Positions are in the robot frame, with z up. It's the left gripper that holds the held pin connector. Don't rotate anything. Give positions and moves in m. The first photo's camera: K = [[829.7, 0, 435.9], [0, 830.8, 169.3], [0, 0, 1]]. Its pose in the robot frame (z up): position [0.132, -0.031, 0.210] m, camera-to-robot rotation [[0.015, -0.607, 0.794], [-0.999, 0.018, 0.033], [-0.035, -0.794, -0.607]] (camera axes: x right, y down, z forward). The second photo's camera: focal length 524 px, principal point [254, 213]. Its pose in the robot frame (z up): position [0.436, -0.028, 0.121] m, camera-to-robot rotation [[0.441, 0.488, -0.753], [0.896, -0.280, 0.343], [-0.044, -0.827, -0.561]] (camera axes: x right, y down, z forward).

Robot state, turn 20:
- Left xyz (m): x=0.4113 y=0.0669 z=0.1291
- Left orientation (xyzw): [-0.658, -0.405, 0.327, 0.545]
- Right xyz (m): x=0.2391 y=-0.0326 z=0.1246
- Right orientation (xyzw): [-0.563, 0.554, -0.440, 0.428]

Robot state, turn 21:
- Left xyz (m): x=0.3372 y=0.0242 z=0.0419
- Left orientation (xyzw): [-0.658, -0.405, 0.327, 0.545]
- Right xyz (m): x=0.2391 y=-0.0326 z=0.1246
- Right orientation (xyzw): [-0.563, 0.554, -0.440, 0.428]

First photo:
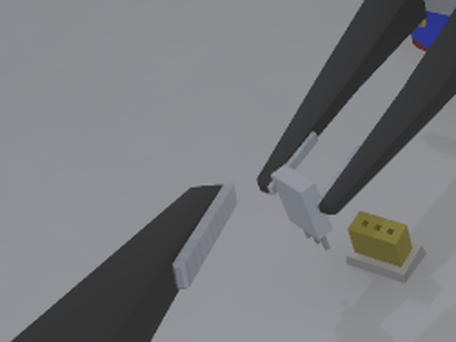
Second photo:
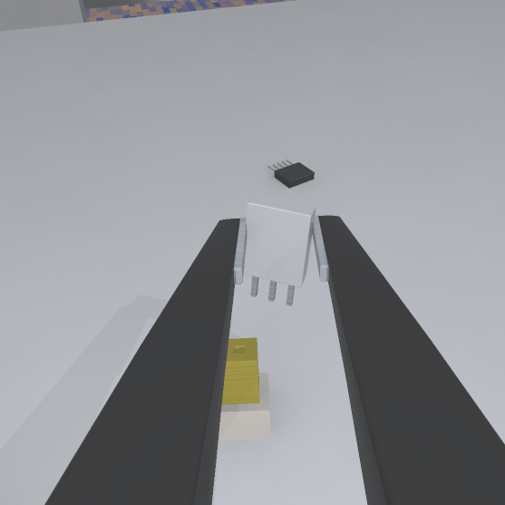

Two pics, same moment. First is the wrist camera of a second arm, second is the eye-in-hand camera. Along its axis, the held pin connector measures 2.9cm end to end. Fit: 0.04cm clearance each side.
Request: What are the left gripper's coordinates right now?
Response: x=0.3372 y=0.0242 z=0.0419

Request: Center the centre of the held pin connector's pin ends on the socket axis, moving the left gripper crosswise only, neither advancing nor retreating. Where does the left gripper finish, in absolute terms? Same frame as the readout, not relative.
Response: x=0.3452 y=0.0051 z=0.0448

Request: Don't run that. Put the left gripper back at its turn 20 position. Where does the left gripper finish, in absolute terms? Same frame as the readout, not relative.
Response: x=0.4113 y=0.0669 z=0.1291
